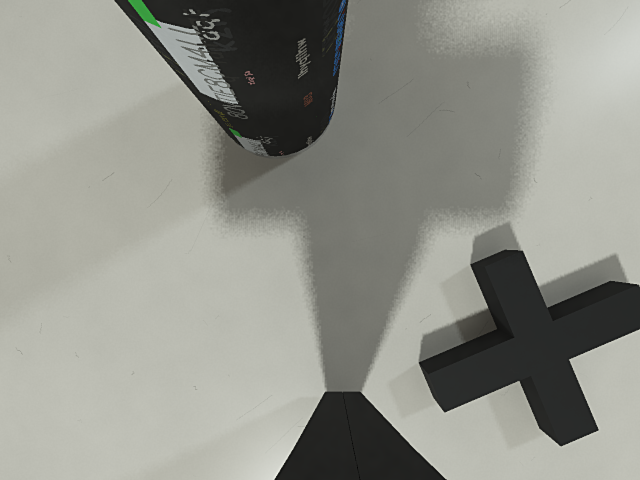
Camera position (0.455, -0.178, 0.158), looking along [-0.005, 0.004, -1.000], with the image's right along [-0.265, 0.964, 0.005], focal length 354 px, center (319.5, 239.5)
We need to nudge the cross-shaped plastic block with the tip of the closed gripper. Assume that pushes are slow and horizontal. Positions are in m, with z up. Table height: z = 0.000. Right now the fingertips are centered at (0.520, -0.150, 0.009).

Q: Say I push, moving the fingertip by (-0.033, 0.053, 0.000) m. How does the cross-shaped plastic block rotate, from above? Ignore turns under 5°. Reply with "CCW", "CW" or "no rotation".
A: no rotation

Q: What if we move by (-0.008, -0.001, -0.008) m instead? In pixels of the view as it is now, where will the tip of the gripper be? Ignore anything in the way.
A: (344, 382)

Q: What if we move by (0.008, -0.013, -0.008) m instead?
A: (308, 408)

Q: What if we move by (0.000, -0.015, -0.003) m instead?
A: (308, 395)
